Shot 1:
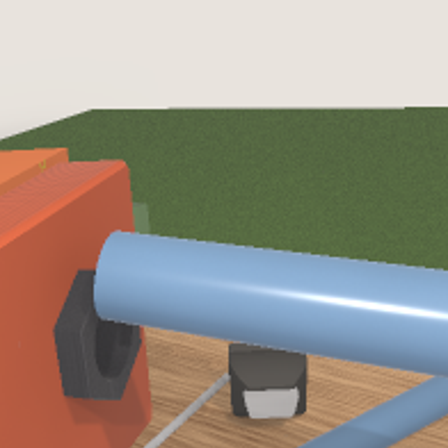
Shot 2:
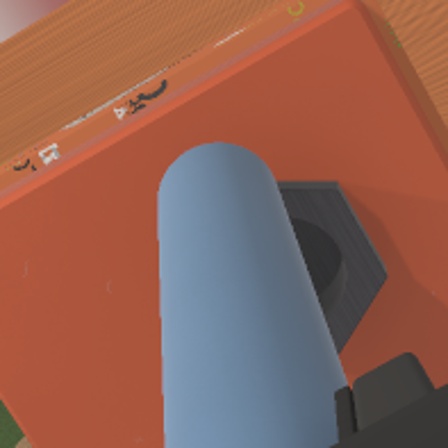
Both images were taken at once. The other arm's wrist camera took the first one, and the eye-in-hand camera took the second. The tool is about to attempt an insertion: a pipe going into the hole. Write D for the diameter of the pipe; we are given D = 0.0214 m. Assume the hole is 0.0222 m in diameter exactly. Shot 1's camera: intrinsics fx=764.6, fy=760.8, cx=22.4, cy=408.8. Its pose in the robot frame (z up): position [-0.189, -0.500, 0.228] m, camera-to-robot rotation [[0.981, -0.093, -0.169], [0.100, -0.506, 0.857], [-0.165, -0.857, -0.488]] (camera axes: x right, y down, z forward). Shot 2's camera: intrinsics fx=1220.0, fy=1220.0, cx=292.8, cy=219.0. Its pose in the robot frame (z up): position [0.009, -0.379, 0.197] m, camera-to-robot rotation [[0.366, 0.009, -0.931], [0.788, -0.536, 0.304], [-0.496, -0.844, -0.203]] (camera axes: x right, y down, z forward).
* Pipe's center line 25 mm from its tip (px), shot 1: (213, 290)
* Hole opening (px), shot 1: (114, 338)

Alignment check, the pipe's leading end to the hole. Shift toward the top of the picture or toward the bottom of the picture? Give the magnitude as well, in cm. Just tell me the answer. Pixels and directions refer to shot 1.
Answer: 1.5 cm down

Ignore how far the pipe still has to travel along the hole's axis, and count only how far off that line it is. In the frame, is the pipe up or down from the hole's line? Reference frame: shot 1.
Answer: It's up from the line in the frame.
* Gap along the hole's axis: 0.3 cm
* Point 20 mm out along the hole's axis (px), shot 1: (188, 345)
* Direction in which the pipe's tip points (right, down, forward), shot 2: [-0.11, -0.31, 0.94]
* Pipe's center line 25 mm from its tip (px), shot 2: (227, 248)

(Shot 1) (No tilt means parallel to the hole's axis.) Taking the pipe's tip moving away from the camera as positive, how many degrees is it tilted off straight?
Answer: -6.3°

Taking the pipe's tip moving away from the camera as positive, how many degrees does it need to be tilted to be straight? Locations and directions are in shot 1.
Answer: 6.3°
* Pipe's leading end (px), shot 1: (110, 275)
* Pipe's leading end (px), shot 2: (218, 201)
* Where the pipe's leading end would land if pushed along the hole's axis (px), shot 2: (219, 197)
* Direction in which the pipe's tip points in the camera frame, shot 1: [-0.89, -0.21, 0.41]
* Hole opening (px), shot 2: (285, 276)

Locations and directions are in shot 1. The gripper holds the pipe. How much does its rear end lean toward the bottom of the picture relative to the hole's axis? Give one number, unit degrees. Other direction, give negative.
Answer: 5.1

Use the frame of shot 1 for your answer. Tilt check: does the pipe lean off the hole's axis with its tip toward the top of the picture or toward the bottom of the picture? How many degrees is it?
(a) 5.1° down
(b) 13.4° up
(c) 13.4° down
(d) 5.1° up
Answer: d

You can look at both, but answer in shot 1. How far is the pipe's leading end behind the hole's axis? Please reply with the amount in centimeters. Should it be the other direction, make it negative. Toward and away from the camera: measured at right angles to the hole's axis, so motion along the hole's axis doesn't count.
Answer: -1.1

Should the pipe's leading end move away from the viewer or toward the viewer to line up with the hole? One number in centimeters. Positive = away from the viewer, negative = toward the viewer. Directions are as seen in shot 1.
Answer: 1.1
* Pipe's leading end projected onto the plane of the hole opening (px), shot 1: (101, 275)
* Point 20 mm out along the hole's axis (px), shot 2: (284, 310)

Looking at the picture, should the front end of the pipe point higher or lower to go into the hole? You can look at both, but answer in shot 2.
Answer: lower

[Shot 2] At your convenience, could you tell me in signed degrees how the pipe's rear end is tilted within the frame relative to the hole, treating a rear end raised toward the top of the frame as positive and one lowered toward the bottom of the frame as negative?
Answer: -4.6°
